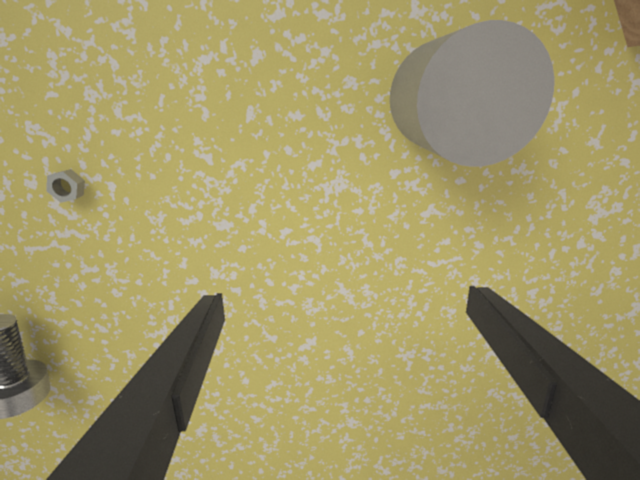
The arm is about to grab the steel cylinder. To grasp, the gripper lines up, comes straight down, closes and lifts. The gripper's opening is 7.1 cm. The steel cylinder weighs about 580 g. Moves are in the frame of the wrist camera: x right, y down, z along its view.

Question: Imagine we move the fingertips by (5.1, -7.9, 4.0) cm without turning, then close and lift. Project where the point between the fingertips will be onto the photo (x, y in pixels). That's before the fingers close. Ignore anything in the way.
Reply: (468, 87)

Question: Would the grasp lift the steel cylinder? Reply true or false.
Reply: true

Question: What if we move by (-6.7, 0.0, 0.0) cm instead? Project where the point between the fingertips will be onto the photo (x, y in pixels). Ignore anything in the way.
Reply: (117, 302)

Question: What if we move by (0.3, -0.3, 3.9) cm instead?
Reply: (346, 277)

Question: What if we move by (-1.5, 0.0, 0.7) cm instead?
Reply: (295, 298)

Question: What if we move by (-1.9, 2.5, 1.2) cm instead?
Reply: (285, 374)

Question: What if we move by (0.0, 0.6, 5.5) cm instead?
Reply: (337, 296)

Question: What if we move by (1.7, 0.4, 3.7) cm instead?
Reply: (383, 296)

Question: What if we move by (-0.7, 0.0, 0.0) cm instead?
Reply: (322, 302)

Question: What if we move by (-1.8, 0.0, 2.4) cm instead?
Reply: (292, 291)
